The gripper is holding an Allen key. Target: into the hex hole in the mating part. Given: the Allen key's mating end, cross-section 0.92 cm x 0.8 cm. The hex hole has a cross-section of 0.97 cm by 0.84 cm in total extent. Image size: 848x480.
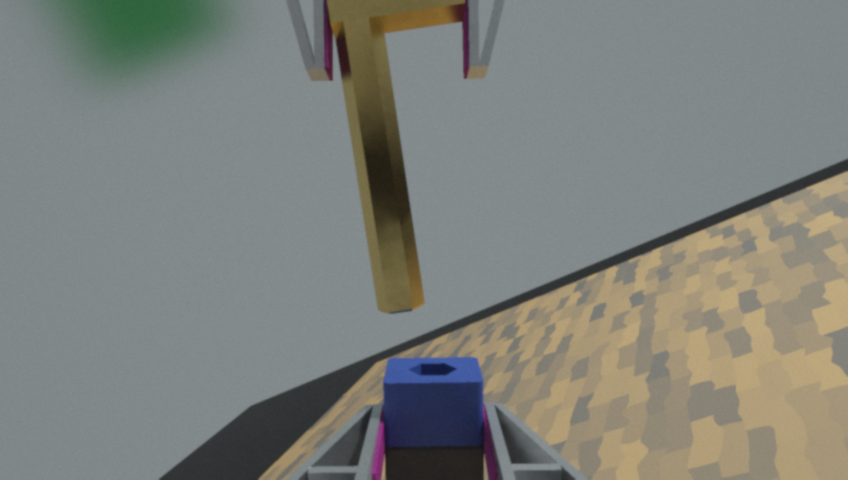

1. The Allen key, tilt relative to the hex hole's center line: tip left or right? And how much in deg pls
Right, 7°

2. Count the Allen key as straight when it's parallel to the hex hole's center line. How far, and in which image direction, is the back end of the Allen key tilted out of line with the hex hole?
7° to the left

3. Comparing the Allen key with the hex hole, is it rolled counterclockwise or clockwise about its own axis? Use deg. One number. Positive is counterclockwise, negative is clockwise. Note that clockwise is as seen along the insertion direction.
1

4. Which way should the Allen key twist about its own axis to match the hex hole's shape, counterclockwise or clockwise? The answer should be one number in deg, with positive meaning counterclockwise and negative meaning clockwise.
-1

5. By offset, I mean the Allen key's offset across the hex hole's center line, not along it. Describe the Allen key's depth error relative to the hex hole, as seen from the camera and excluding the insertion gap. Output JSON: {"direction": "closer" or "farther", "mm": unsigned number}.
{"direction": "closer", "mm": 1.4}

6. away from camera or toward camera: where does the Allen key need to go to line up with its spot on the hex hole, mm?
away from camera, 1.4 mm
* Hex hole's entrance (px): (432, 369)
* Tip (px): (401, 308)
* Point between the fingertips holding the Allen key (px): (397, 73)
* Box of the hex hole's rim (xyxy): [409, 363, 456, 375]
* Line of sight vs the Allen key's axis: 79°
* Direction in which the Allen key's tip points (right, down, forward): [0.15, 0.98, 0.10]
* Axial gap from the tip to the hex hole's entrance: 12.4 mm
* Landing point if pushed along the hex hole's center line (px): (403, 371)
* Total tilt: 7°
